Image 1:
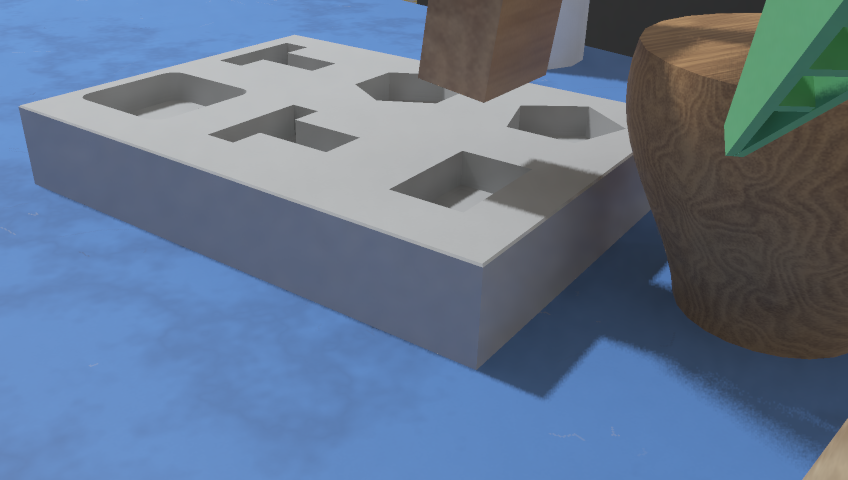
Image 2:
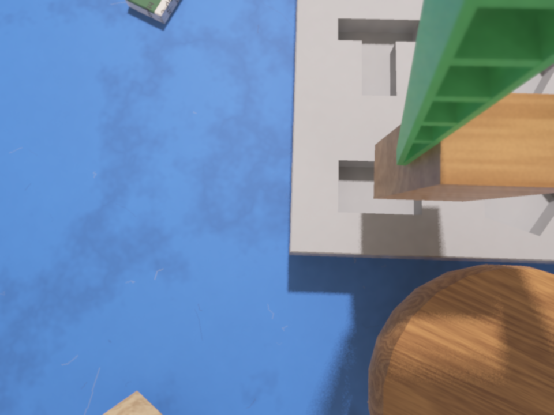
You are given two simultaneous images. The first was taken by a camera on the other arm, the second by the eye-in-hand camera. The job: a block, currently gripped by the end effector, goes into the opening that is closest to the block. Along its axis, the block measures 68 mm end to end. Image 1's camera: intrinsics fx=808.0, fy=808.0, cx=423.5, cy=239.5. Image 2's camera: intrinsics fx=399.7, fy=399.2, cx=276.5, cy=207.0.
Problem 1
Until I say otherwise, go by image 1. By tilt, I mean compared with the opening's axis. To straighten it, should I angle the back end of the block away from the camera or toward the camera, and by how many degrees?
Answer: Away from the camera, 3 degrees
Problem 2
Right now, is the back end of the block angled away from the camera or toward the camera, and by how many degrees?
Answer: Toward the camera, 3 degrees
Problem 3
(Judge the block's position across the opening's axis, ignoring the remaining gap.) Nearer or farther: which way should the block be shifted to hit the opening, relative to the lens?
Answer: Nearer
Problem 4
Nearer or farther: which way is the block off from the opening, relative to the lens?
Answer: Farther
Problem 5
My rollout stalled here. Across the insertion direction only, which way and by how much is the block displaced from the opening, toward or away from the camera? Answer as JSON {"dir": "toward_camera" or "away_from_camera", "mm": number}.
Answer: {"dir": "away_from_camera", "mm": 7.4}
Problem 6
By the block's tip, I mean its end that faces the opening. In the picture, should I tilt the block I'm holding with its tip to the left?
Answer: No
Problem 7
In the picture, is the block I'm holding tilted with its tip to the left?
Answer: Yes
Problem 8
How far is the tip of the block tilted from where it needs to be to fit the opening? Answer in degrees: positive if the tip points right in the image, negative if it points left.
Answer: -7°
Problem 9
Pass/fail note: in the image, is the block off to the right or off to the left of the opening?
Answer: Off to the right
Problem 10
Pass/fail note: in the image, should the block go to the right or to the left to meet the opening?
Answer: To the left
